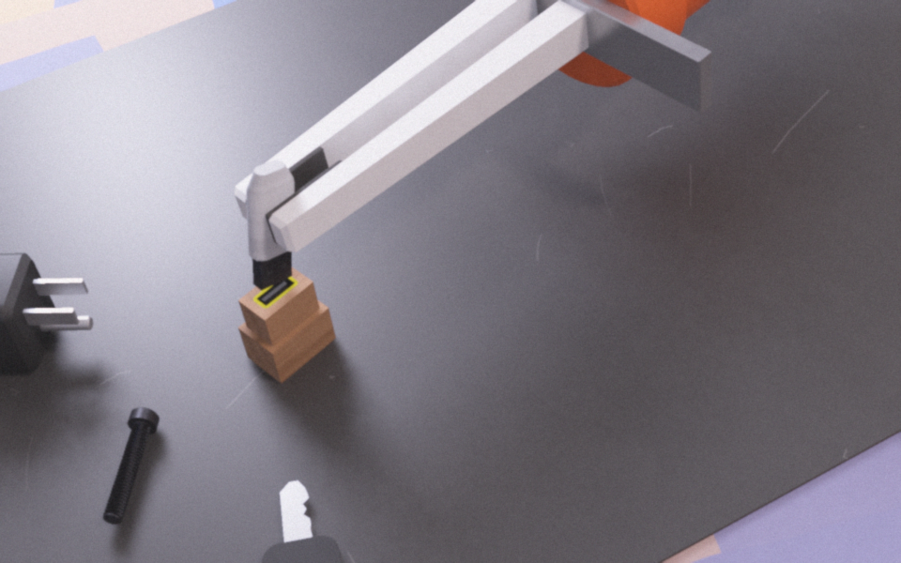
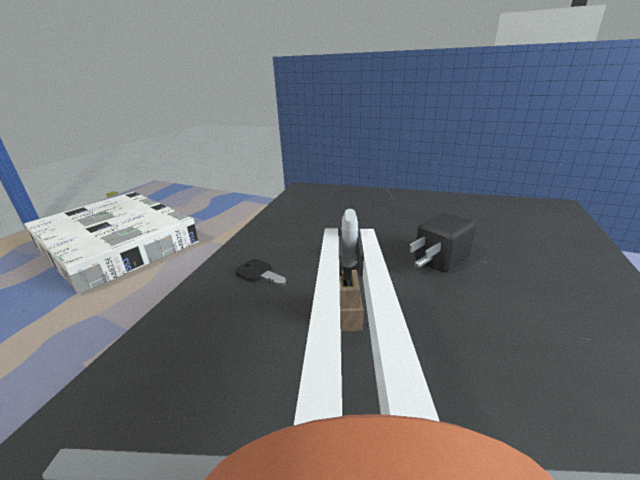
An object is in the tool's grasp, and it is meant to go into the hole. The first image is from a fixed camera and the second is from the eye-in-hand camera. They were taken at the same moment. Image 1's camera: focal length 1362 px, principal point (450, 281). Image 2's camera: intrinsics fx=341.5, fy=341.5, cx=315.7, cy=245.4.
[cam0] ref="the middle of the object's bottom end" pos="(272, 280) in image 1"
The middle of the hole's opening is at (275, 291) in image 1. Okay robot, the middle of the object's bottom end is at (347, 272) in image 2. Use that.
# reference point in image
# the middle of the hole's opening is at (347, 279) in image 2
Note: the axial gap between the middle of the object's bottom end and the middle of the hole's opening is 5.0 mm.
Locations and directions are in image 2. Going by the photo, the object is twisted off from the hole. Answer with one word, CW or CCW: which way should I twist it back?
CCW
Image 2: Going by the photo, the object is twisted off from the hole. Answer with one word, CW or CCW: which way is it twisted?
CW
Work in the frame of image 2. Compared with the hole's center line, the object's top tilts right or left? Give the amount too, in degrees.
Right, 2 deg
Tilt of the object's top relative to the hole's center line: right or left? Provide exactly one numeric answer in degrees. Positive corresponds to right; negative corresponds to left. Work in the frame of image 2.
2
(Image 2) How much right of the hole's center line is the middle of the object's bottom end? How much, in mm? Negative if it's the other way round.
0.0
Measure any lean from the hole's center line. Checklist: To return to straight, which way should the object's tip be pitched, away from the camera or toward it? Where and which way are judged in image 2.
The tip should be pitched 13° toward the camera.
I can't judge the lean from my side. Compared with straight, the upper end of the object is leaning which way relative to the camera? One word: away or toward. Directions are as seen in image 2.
toward
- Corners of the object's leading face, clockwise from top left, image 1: (252, 284), (283, 269), (292, 276), (261, 291)
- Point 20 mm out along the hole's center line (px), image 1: (263, 247)
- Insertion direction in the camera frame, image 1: [0.09, 0.66, 0.74]
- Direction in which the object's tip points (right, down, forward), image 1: [-0.06, 0.79, 0.61]
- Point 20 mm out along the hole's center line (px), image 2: (347, 250)
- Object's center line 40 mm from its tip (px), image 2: (350, 217)
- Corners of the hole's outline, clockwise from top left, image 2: (342, 274), (350, 273), (352, 285), (343, 286)
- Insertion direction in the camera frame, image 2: [0.04, 0.87, 0.49]
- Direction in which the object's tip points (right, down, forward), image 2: [0.02, 0.73, 0.68]
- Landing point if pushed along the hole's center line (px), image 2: (347, 279)
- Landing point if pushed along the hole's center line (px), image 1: (275, 291)
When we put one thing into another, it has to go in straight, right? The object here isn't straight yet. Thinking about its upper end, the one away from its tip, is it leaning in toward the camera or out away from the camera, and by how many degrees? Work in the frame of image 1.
Out away from the camera, 8 degrees.
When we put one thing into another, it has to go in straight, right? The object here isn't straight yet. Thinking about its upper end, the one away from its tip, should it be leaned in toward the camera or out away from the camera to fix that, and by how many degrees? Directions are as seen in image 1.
In toward the camera, 8 degrees.
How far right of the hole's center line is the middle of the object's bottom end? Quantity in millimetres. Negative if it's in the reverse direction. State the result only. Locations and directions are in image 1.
0.0
